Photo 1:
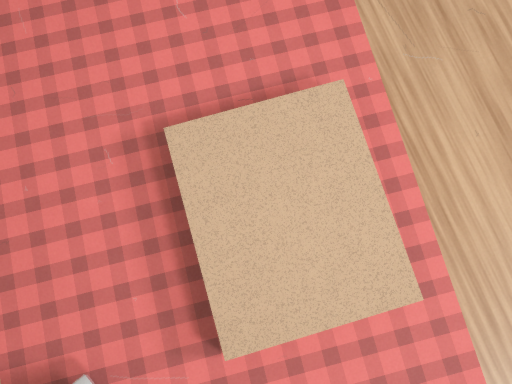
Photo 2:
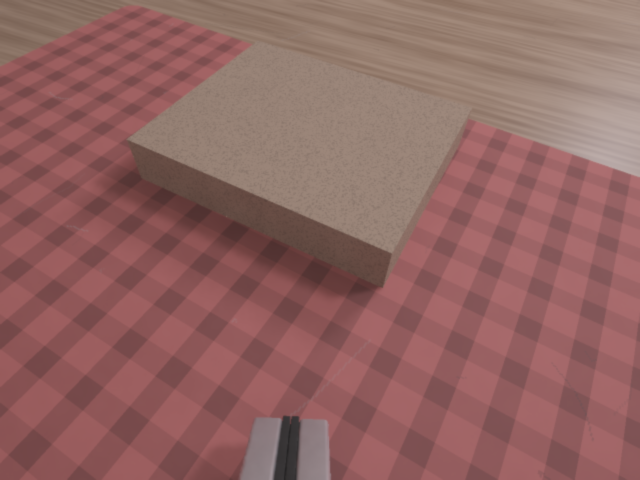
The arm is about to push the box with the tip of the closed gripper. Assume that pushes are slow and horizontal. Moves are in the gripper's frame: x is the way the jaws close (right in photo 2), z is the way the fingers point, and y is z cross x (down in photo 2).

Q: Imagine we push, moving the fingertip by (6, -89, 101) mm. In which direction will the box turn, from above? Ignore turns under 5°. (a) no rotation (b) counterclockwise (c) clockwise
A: b

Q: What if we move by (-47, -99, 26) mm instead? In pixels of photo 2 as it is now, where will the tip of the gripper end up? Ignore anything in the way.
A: (149, 82)
